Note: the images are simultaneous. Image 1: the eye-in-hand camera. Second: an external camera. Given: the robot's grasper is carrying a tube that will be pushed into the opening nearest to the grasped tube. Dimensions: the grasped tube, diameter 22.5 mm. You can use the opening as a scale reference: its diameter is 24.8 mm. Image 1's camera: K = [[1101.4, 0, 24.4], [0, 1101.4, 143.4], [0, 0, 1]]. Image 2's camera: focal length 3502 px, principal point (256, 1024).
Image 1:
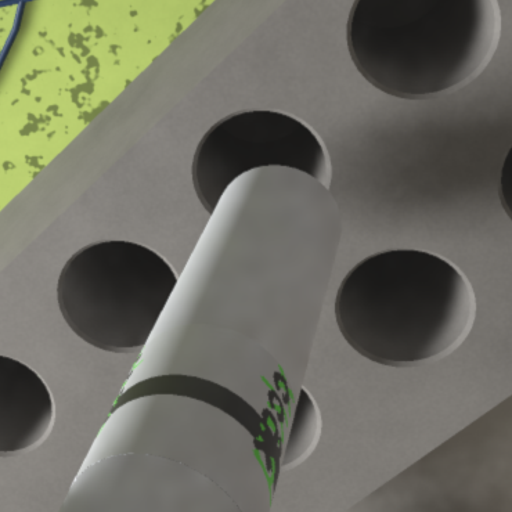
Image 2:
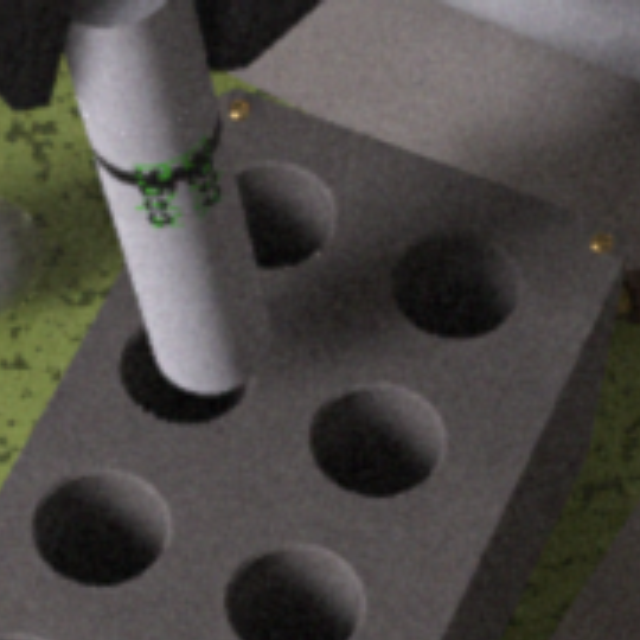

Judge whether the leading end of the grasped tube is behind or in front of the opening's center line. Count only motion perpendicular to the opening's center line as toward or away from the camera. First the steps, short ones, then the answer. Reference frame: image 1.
Image 1: tip at (279, 220), opening at (260, 172)
Image 2: tip at (213, 342), opening at (187, 367)
Let g be the gap along the axis, d the offset away from image 1's camera, and s the offset to the right in image 1
s ≈ 3.2 mm
In image 1 it looks 8.7 mm out along the axis: 0.36 g + 0.93 d - 0.02 s = 8.7
In image 2 it looks 4.7 mm out along the axis: 0.57 g - 0.75 d + 0.34 s = 4.7
Solving: g = 12.4 mm, d = 4.6 mm
=> behind

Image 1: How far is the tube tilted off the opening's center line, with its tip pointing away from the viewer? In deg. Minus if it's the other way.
-1

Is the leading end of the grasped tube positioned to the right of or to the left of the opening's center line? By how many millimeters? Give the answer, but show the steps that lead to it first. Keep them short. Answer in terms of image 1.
Tip at (279, 220), opening at (260, 172)
Gap along the axis ≈ 12.4 mm
Pushed straight in, it lands at (278, 194)
Its miss has a component of 16.6 px to the right
Scale that way ≈ 5.27 px/mm
Offset = 16.6 / 5.27 = 3.1 mm
=> right, 3.1 mm

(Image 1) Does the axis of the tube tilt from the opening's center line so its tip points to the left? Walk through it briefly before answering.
Tip at (279, 220)
50 mm back along its center line: (224, 362)
If it were straight, that would be at (286, 359)
The difference has a component of 62.3 px to the left
At about 7.11 px/mm, that's 62.3 / 7.11 = 8.8 mm
Its rear end leans asin(8.8 / 50) = 10° that way, so its tip points to the right
=> no
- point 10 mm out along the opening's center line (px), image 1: (260, 191)
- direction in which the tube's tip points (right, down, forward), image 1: [0.36, -0.35, 0.86]
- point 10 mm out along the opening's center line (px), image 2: (188, 336)
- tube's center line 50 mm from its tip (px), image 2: (174, 199)
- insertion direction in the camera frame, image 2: [-0.03, 0.41, 0.91]
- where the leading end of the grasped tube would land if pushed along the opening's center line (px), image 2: (212, 380)
